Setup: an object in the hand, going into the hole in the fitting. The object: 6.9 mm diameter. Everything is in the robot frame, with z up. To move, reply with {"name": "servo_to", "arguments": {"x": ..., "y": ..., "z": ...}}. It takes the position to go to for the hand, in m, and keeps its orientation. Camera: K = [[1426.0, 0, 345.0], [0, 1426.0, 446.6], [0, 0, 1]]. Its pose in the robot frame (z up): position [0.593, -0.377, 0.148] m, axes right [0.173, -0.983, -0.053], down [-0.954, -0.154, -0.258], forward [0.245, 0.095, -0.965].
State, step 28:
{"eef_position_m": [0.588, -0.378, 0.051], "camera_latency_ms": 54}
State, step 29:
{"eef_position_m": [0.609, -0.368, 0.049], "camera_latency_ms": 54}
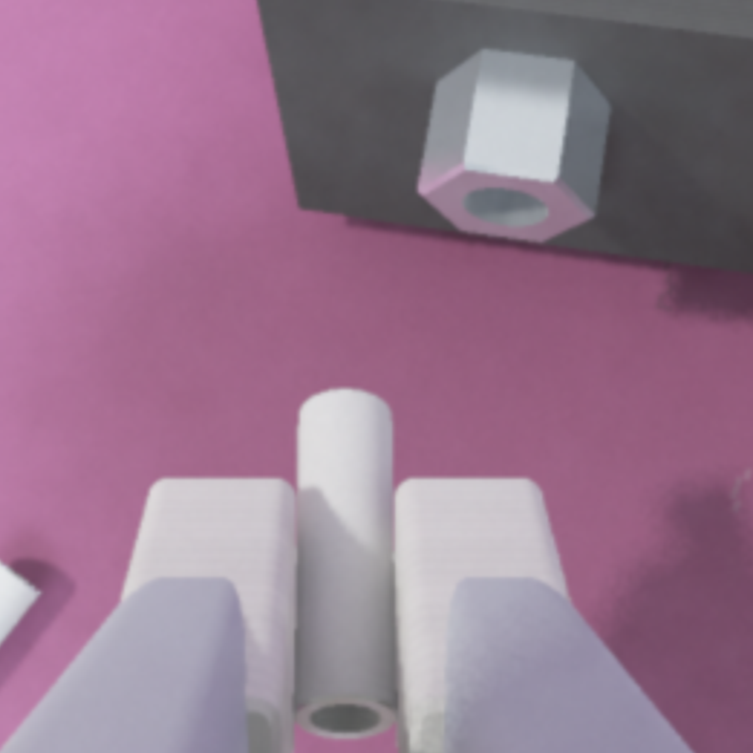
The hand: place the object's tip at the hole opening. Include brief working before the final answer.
Now at [0.609, -0.368, 0.049]
Move by [0.023, -0.009, -0.009]
x: 0.609 + 0.023 = 0.632
y: -0.368 - 0.009 = -0.377
z: 0.049 - 0.009 = 0.040
Answer: {"name": "servo_to", "arguments": {"x": 0.632, "y": -0.377, "z": 0.040}}
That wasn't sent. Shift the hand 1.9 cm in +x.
{"name": "servo_to", "arguments": {"x": 0.628, "y": -0.368, "z": 0.049}}
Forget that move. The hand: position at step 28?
[0.588, -0.378, 0.051]
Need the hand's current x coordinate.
0.609
